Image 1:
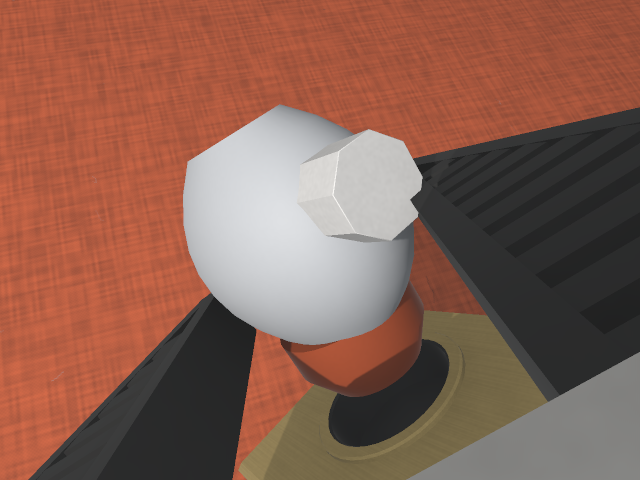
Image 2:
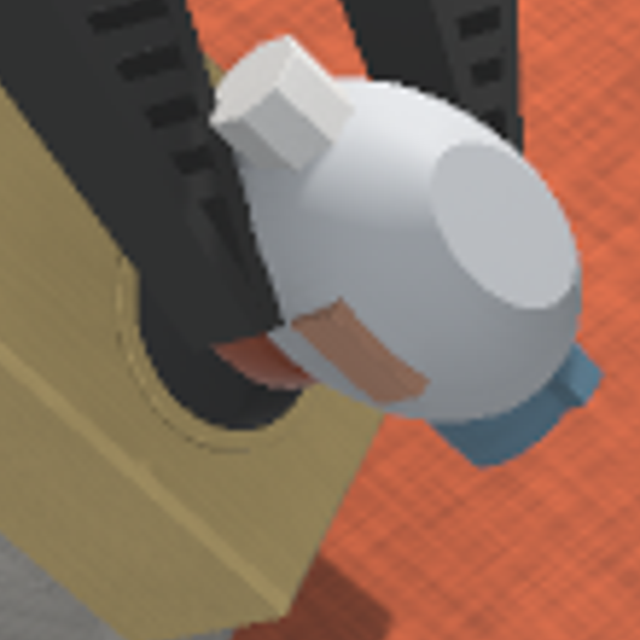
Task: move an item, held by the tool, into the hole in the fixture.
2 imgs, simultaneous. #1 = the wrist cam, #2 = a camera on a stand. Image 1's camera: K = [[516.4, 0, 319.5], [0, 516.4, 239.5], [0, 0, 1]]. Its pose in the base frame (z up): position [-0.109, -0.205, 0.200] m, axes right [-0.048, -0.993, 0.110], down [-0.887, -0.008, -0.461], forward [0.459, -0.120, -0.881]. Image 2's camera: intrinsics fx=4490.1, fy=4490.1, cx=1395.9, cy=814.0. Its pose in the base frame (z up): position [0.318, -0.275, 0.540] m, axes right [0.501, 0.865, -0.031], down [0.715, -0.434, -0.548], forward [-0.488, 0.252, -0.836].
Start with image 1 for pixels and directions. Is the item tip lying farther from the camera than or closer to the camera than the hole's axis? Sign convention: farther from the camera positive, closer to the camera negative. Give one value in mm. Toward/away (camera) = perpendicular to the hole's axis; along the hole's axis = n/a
-3.6
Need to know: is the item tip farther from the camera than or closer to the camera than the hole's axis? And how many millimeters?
Closer, 3.6 mm
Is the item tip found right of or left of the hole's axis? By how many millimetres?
Right, 1.8 mm
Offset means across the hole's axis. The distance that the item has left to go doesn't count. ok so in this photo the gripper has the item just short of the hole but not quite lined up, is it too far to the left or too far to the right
too far to the right
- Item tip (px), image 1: (377, 361)
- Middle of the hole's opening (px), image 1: (386, 388)
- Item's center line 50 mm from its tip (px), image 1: (236, 139)
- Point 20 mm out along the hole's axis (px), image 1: (331, 315)
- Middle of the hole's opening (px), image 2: (226, 320)
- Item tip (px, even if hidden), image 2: (245, 291)
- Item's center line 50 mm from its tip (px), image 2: (498, 227)
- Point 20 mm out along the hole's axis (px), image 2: (330, 293)
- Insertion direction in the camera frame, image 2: [-0.81, 0.11, 0.58]
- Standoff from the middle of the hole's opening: 8.0 mm
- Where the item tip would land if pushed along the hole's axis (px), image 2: (204, 302)
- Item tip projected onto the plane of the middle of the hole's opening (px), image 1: (399, 390)
